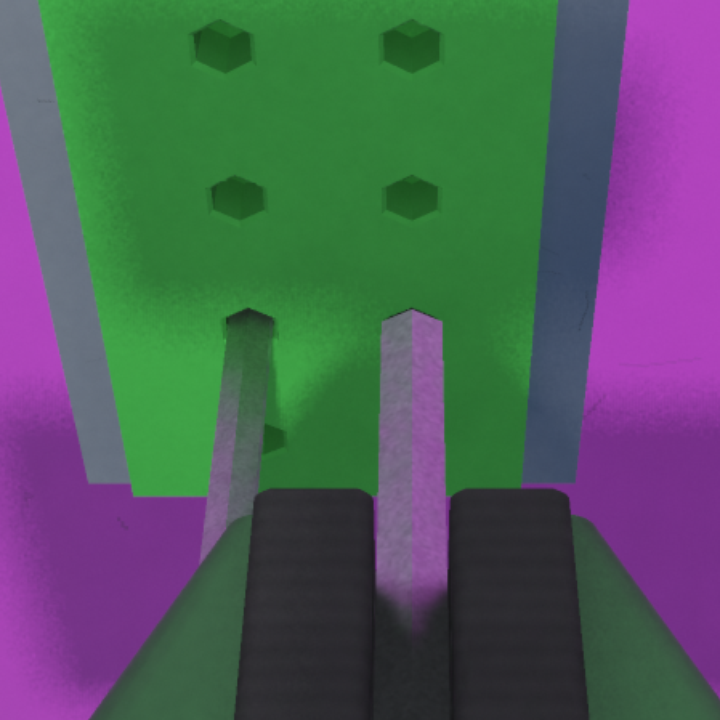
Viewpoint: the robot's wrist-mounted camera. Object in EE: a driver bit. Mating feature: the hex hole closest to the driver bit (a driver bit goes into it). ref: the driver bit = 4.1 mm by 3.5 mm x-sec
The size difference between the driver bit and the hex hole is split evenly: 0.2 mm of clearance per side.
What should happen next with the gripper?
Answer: It's lined up and straight, so push it straight in.
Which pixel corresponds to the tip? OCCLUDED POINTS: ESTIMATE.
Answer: (411, 331)
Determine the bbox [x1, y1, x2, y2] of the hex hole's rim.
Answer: [383, 25, 439, 75]
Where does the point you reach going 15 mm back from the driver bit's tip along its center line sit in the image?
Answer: (411, 538)
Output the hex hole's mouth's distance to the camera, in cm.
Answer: 11.4 cm
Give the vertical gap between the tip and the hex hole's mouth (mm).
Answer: 28.1 mm
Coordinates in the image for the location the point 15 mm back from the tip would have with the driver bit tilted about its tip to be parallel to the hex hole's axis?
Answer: (411, 538)
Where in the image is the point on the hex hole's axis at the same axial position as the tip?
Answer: (411, 330)
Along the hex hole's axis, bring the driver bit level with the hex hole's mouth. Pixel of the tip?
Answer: (411, 51)
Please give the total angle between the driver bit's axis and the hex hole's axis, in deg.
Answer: 0°
